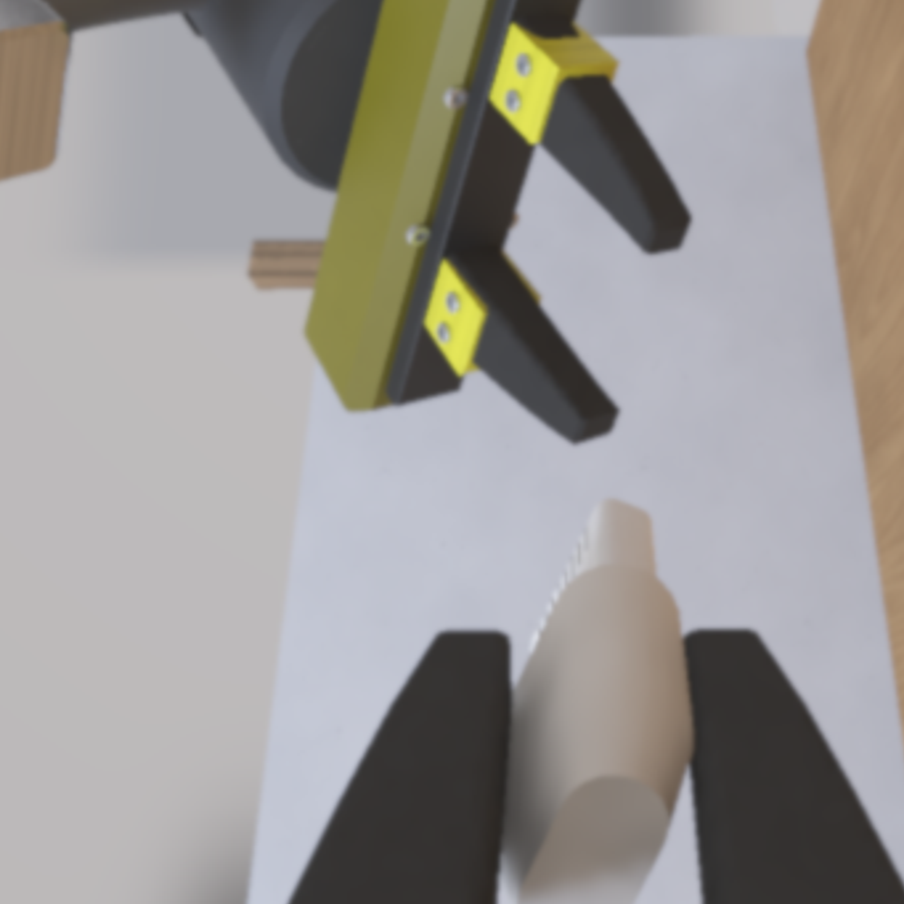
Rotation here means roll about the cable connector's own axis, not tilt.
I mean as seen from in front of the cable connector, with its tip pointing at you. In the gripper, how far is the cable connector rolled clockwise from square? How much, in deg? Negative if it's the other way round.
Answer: -24

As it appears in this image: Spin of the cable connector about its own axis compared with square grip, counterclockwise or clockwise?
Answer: clockwise

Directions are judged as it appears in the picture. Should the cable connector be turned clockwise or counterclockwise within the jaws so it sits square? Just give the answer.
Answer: counterclockwise

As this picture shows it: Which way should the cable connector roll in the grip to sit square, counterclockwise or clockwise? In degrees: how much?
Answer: 24° counterclockwise
